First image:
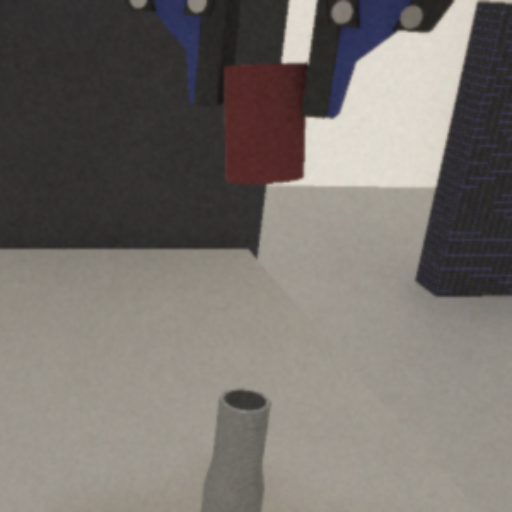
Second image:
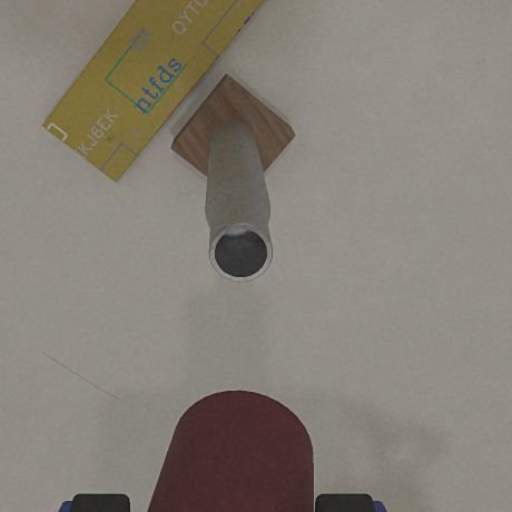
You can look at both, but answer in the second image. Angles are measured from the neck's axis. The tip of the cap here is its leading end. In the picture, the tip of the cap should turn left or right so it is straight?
left
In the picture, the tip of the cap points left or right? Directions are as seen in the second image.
right
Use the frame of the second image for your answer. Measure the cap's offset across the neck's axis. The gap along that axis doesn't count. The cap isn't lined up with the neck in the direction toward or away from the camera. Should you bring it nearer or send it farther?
Nearer
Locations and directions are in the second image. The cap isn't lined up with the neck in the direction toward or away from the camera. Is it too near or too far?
Too far
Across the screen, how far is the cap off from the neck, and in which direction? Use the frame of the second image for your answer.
2 mm to the left
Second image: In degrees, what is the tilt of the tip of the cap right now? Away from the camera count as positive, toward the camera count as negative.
+3.5°
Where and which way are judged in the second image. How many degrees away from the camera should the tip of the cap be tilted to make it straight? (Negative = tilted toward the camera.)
-3.5°
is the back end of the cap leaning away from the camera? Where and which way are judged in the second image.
no
